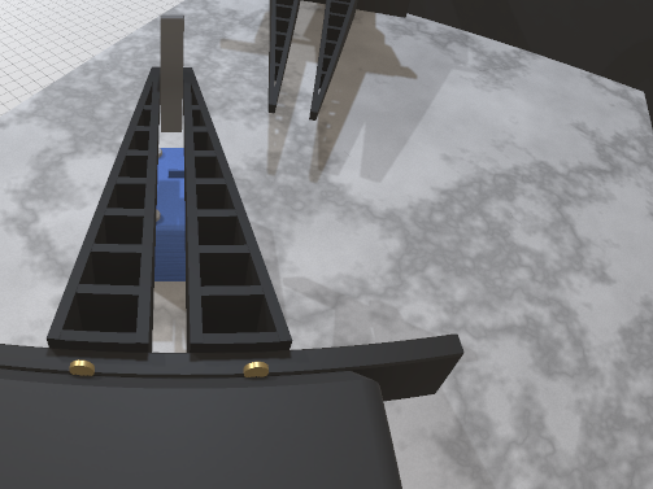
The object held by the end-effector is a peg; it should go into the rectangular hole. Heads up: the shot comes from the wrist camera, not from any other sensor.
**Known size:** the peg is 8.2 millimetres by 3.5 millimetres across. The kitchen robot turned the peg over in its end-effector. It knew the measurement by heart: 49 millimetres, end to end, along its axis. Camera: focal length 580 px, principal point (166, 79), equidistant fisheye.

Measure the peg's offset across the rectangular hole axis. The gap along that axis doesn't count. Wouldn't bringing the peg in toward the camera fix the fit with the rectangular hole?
Yes
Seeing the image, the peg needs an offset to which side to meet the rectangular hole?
The right
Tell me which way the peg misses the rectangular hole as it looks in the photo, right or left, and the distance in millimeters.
Left, 4 millimeters
